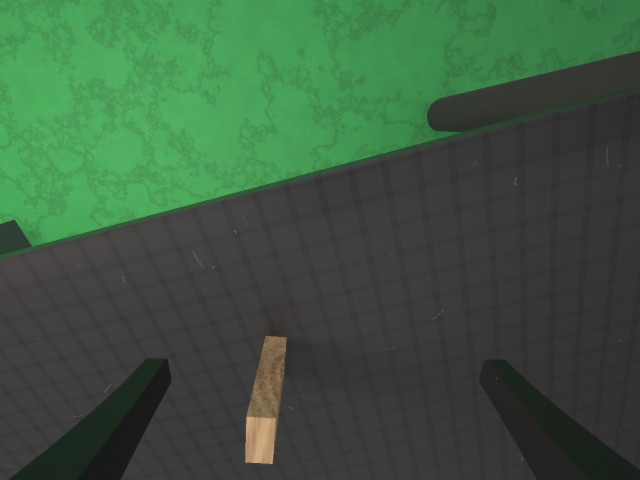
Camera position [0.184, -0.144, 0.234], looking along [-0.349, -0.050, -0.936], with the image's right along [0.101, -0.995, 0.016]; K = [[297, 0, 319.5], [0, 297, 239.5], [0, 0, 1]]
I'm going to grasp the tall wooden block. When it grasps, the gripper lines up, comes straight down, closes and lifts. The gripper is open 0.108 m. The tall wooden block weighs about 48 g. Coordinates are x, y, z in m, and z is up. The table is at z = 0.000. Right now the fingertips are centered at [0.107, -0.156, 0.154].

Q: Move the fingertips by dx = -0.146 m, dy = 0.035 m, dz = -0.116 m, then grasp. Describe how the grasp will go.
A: It's held firmly, and lifts cleanly.

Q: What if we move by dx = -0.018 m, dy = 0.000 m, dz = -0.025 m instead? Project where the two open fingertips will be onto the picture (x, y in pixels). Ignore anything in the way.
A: [197, 357] and [440, 358]

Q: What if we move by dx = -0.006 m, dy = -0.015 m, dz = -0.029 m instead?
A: [234, 331] and [475, 332]

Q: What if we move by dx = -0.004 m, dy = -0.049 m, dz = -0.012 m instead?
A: [311, 362] and [581, 362]

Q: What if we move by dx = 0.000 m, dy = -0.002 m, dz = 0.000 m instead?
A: [175, 369] and [486, 369]

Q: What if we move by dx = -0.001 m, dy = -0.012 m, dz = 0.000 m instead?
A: [206, 374] and [514, 374]

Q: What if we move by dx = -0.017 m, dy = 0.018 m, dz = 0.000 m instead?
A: [121, 402] and [419, 402]

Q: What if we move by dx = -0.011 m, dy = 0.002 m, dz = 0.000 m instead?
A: [167, 392] and [468, 392]
